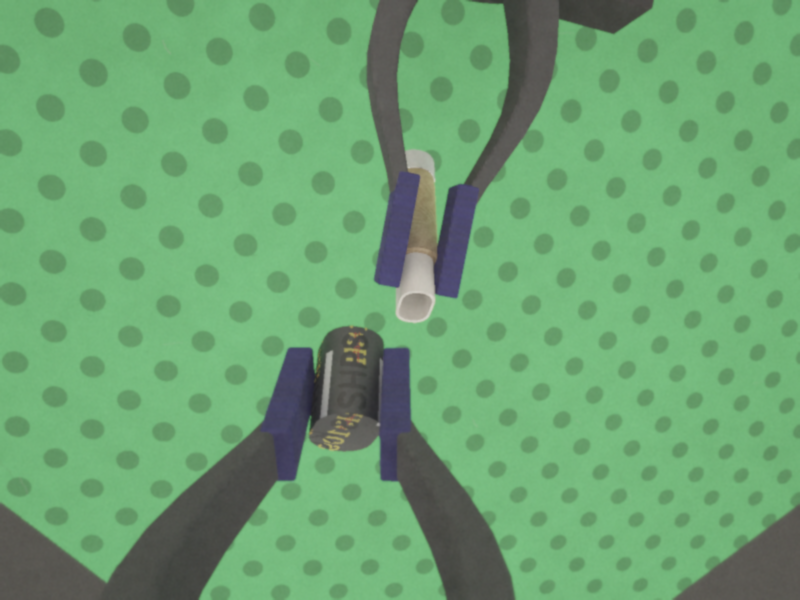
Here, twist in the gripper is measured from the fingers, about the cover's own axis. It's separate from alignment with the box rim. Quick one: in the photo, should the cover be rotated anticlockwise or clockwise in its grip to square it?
It should be rotated anticlockwise in its grip.

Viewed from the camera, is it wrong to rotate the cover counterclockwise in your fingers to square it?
No

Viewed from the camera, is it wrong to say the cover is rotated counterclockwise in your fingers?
Yes

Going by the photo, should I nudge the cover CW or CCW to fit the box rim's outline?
Nudge it 10° CCW.

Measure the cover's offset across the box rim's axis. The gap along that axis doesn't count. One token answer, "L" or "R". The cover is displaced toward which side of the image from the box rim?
L

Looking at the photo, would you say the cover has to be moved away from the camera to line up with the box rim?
Yes
